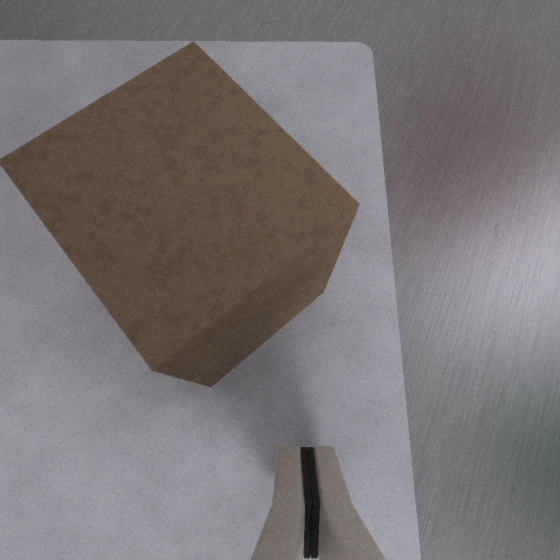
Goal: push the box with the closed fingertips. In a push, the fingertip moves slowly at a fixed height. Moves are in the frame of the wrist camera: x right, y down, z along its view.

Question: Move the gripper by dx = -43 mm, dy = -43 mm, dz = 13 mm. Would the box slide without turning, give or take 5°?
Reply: No.

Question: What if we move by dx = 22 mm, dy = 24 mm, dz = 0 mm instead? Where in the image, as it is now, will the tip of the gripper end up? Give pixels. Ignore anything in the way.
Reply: [370, 542]
